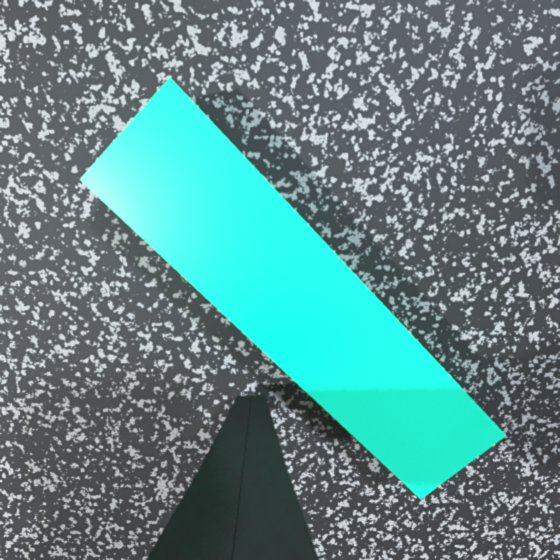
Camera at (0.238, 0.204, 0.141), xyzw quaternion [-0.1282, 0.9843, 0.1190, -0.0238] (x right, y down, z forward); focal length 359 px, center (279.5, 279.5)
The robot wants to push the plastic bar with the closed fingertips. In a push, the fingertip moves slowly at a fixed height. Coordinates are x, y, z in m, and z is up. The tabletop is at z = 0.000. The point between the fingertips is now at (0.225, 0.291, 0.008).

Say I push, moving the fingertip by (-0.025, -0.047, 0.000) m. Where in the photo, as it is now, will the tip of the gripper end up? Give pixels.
(343, 316)

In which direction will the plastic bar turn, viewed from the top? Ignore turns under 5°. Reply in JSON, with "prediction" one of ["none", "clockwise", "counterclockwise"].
{"prediction": "counterclockwise"}
